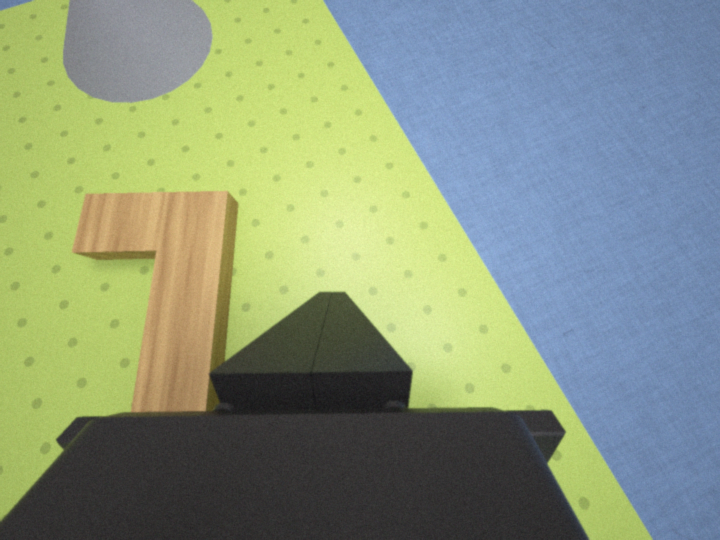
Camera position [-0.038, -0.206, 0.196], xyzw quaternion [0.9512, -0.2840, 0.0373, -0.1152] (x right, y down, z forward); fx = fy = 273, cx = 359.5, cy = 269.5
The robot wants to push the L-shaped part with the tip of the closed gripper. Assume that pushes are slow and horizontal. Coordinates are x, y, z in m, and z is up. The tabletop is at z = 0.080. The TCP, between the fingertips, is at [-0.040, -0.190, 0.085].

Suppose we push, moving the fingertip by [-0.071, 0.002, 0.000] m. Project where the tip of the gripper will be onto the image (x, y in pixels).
[168, 407]

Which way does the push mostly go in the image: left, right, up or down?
left

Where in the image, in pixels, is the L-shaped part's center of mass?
[173, 308]

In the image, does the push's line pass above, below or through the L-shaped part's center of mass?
Below it

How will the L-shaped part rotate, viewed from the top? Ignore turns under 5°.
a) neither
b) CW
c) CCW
b

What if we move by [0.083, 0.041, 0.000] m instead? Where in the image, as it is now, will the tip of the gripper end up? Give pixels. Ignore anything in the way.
[435, 137]

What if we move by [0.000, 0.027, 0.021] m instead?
[287, 235]

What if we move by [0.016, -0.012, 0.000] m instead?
[384, 309]
